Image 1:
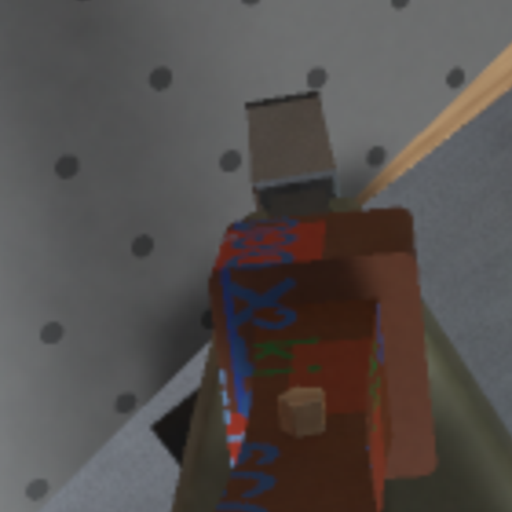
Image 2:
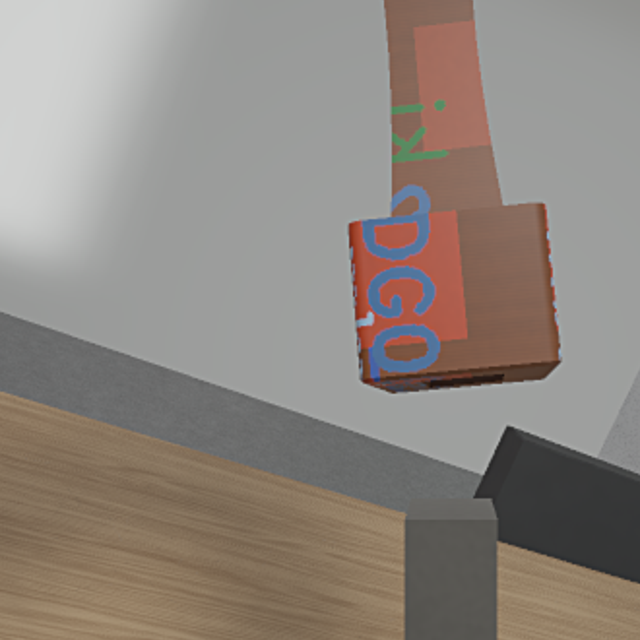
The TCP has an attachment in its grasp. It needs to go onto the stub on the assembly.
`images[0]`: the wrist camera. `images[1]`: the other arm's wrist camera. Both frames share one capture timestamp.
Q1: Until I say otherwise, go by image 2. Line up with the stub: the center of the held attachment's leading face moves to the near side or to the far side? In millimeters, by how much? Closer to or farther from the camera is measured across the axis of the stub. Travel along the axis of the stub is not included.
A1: near side, 8.9 mm

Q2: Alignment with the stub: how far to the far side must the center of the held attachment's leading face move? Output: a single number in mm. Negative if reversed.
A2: -8.9

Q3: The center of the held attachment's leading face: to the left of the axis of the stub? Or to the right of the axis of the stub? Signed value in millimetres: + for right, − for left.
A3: 1.1

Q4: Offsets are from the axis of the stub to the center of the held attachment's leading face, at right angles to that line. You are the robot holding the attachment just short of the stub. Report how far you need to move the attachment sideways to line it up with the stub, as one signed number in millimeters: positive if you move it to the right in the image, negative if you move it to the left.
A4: -1.1 mm

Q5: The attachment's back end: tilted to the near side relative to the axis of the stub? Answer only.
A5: no

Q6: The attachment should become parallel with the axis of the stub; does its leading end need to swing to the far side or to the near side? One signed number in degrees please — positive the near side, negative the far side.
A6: -5

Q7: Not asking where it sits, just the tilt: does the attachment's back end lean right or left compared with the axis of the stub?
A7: left

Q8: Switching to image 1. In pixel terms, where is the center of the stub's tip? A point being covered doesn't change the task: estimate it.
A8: (323, 361)

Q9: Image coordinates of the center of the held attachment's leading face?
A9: (328, 315)

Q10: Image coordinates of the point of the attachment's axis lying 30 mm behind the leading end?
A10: (314, 480)

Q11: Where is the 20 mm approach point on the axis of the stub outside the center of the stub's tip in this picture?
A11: (340, 474)

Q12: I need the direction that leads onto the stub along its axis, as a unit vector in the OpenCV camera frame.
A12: [-0.04, -0.28, 0.96]

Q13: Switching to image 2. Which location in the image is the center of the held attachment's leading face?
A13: (464, 381)

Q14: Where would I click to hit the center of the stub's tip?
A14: (451, 508)

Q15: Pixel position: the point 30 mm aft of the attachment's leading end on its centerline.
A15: (434, 53)

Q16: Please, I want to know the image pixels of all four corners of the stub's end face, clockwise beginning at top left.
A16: (411, 498), (490, 498), (497, 519), (404, 519)

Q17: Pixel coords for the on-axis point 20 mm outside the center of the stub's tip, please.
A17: (451, 244)

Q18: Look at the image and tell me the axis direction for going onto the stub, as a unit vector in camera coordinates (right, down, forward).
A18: [0.00, 1.00, 0.01]

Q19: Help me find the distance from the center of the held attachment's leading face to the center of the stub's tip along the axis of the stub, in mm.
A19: 9.5 mm

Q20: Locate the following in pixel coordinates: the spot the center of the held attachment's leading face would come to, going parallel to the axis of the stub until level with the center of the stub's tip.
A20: (464, 489)

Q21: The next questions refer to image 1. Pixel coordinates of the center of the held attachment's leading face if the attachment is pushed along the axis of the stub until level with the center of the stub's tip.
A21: (320, 271)

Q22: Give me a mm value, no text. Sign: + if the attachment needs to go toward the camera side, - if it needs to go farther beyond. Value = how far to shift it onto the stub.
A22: -8.9

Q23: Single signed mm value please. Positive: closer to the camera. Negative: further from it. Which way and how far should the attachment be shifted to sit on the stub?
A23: -8.9
